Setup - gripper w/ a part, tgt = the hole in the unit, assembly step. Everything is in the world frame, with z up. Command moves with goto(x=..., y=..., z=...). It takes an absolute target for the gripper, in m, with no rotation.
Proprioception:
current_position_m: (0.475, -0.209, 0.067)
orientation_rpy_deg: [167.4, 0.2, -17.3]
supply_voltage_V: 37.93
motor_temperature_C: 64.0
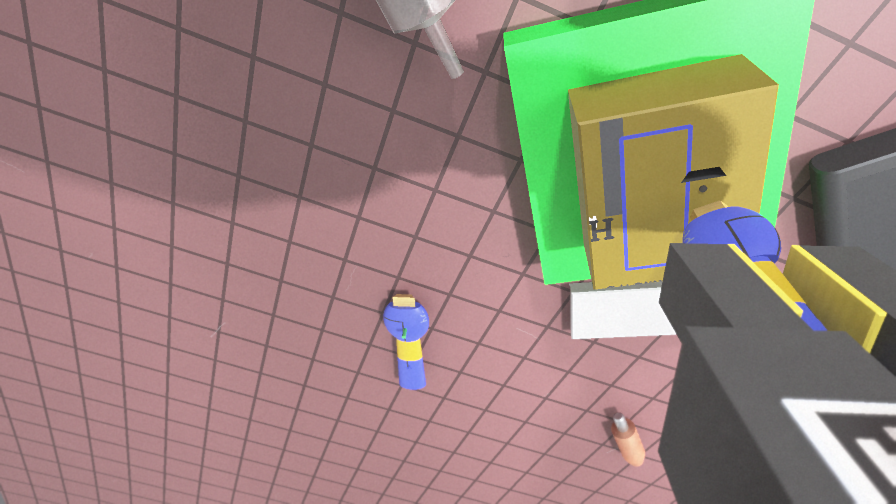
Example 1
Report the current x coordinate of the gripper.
0.475 m

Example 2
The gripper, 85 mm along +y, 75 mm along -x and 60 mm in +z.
goto(x=0.400, y=-0.124, z=0.127)

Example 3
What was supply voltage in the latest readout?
37.93 V

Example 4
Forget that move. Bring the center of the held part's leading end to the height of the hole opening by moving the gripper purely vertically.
goto(x=0.475, y=-0.209, z=0.062)
